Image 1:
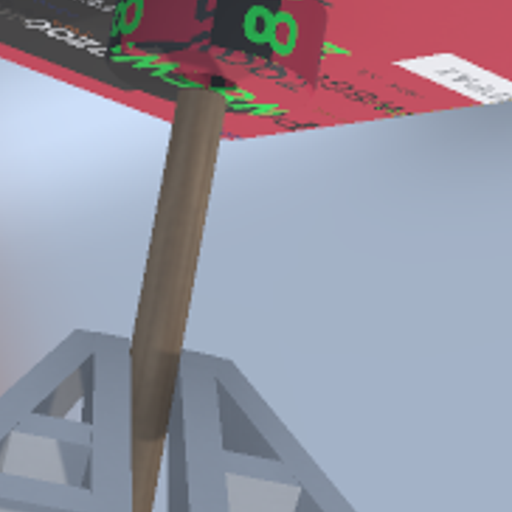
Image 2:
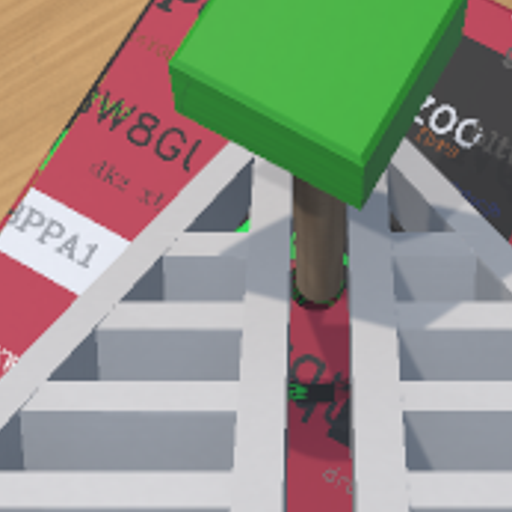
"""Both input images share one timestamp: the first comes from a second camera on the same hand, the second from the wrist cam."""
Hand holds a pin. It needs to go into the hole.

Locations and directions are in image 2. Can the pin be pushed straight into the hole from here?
Yes. It's lined up and straight, so guide it straight in.

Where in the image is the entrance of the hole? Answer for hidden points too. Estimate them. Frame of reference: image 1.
(208, 82)

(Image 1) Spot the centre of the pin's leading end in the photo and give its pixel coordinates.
(203, 94)

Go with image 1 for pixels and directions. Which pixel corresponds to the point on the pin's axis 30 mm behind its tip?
(141, 427)

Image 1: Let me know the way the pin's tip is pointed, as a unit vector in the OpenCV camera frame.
[0.18, -0.96, 0.19]

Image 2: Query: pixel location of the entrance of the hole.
(316, 283)

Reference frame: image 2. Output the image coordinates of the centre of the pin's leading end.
(319, 279)

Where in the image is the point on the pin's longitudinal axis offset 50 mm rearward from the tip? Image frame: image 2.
(320, 57)

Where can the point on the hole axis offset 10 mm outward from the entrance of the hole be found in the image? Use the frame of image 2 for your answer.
(316, 249)

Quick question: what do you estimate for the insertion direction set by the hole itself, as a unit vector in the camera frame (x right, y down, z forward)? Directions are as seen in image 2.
[0.00, 0.43, 0.90]

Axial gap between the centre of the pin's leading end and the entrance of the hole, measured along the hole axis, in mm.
1 mm

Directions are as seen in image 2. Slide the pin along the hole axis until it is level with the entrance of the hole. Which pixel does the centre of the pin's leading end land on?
(319, 283)

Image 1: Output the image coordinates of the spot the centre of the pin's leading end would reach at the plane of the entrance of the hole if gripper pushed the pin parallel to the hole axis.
(205, 81)

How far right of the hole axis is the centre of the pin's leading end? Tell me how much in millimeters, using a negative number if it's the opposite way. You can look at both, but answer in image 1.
0
